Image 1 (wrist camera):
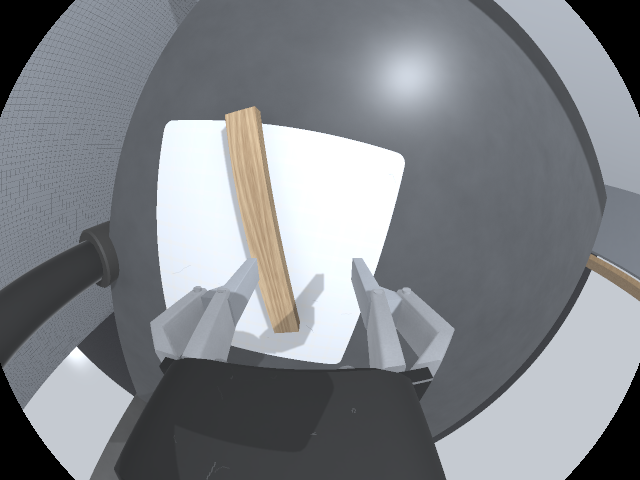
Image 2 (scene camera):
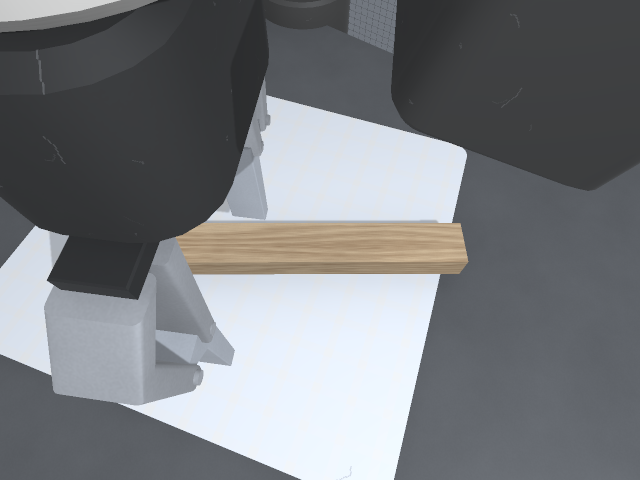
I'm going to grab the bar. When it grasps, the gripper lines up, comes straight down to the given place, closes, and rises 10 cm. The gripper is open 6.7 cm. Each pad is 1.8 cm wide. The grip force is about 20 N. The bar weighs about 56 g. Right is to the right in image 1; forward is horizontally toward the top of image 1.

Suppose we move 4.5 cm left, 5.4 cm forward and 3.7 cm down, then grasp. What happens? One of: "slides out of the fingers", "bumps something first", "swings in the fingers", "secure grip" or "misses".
secure grip

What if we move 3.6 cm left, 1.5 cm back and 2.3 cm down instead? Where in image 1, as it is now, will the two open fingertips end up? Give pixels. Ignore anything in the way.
[228, 271] and [303, 273]

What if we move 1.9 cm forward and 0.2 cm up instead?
[254, 244] and [353, 244]

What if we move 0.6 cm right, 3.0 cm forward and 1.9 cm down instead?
[268, 222] and [358, 221]

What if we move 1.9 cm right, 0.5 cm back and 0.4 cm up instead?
[283, 278] and [377, 277]

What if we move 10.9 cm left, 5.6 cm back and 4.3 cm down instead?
[185, 294] and [236, 298]

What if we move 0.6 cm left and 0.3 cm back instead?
[251, 273] and [343, 273]

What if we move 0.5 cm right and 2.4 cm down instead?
[271, 256] and [353, 256]
